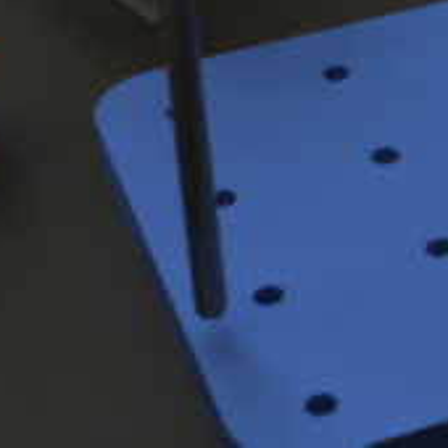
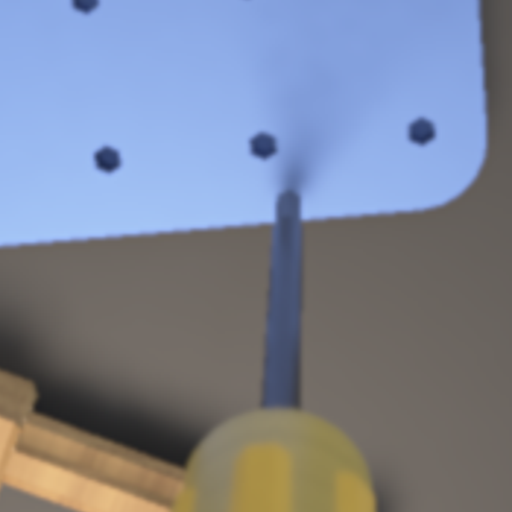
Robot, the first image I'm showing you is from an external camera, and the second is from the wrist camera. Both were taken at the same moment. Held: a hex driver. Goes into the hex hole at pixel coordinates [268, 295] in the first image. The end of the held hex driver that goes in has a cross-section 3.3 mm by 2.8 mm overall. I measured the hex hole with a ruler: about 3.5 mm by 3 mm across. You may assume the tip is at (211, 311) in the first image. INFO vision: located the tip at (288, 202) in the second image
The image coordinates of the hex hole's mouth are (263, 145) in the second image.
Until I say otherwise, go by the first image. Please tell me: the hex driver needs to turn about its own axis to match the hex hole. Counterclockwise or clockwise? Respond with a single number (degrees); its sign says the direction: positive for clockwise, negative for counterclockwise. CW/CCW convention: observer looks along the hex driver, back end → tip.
-6
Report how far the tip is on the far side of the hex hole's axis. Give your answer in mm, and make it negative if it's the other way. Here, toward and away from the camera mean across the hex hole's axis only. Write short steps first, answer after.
The first image: tip at (211, 311), hex hole at (268, 295)
The second image: tip at (288, 202), hex hole at (263, 145)
Let g be the gap along the axis, d the offset away from the first image's camera, and s the offset to the right in the first image
s ≈ -5.6 mm
In the first image it looks -0.8 mm out along the axis: 0.78 g + 0.62 d + 0.01 s = -0.8
In the second image it looks 4.1 mm across the axis (right is positive): -1.0 d - 0.09 s = 4.1
Solving: g = 1.9 mm, d = -3.6 mm
=> -3.6
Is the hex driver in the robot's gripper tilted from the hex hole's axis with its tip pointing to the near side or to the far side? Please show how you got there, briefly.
If it were straight, the hex driver would be seen about 52° from end-on
It's seen about 50° from end-on
Its back end leans 52 - 50 = 2° to the near side, so its tip points to the far side
=> far side
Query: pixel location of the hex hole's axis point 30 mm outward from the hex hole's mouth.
(246, 45)
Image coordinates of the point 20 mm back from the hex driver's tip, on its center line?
(192, 148)
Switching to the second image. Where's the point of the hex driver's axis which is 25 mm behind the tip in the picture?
(285, 278)
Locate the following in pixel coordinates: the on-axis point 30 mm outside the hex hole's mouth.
(246, 225)
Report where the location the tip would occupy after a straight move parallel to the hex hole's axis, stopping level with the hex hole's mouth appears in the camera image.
(289, 197)
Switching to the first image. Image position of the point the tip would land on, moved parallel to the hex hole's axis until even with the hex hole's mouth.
(213, 326)
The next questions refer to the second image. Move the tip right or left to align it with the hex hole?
left
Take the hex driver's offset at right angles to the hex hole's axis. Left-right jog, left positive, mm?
3.9 mm
